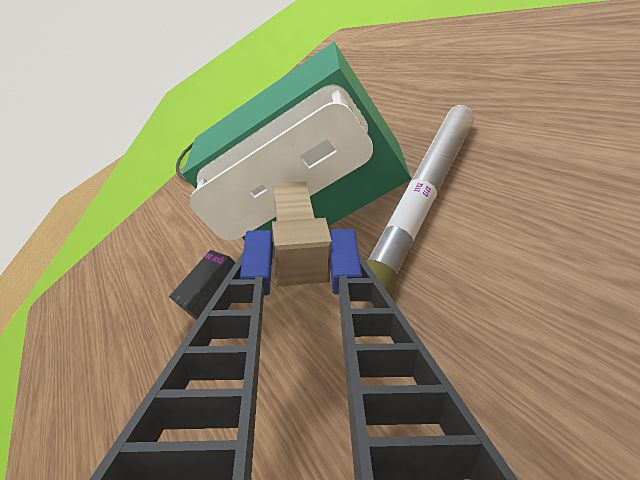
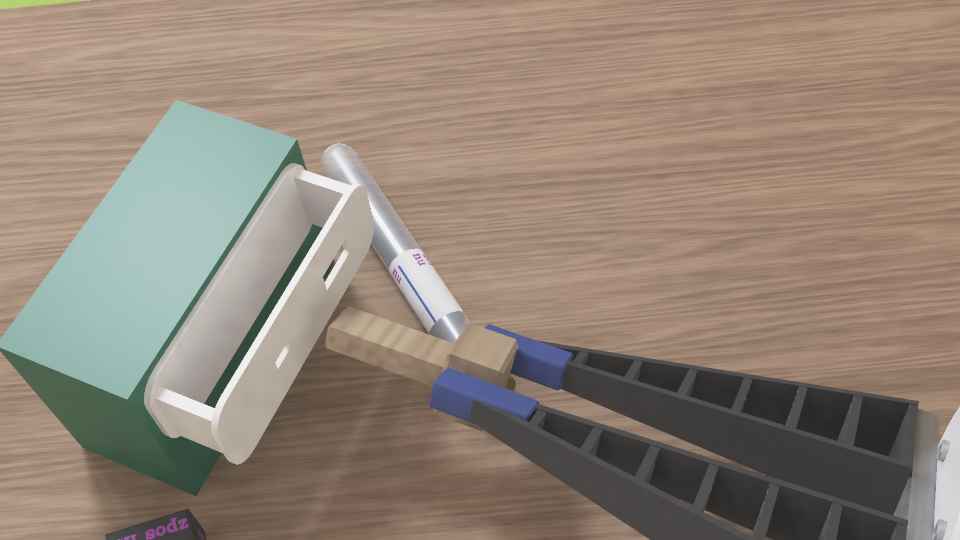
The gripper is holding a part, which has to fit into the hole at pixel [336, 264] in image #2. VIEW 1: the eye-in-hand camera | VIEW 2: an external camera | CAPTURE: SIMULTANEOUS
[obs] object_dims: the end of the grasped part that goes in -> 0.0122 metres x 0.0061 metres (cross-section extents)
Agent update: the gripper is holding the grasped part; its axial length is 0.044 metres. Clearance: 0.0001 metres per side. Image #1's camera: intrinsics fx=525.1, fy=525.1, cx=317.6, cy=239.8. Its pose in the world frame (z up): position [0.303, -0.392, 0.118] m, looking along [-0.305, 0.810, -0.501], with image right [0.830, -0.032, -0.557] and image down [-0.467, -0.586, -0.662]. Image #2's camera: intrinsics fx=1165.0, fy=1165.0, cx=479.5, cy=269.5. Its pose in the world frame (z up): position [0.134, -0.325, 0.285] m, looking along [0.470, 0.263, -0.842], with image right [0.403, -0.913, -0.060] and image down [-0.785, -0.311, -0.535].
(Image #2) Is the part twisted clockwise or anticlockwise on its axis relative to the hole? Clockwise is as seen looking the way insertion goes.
clockwise
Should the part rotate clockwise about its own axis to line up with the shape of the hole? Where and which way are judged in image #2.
no
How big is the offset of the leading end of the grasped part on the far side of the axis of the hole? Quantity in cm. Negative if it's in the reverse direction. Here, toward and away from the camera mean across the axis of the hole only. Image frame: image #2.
-0.4
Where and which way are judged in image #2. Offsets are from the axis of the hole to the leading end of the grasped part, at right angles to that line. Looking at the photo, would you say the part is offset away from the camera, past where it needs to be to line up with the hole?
No
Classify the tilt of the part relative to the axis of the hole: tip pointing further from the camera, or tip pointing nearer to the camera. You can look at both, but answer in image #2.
nearer
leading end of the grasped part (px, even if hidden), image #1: (289, 188)
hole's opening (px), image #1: (318, 153)
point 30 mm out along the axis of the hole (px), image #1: (321, 195)
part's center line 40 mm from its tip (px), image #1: (302, 258)
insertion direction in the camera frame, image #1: [-0.03, -0.59, 0.81]
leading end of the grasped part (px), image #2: (334, 325)
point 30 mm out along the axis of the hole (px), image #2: (444, 302)
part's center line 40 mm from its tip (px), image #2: (487, 380)
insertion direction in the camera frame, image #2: [-0.91, -0.31, 0.26]
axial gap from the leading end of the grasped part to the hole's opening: 0.7 cm
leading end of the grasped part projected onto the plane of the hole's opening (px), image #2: (310, 316)
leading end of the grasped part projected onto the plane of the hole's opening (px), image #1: (289, 179)
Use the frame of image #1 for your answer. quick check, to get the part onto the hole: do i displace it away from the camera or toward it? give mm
toward the camera, 10 mm
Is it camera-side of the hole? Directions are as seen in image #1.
No.
